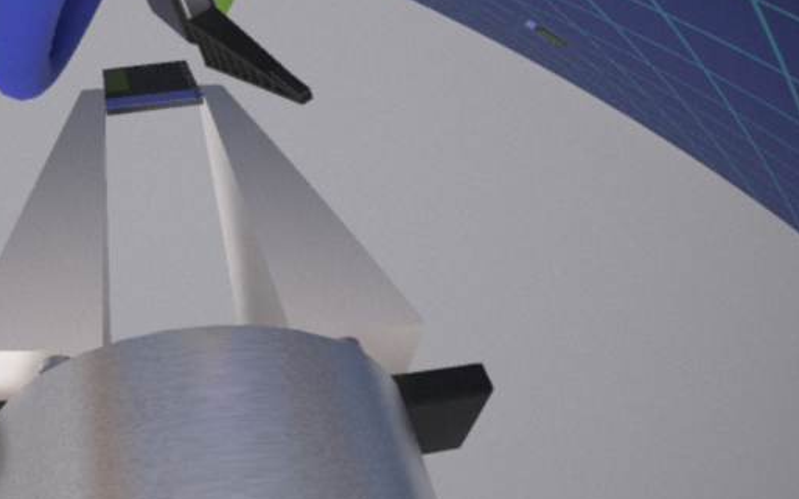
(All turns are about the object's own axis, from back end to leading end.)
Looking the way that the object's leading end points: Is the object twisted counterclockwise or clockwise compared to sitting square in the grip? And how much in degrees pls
4° counterclockwise
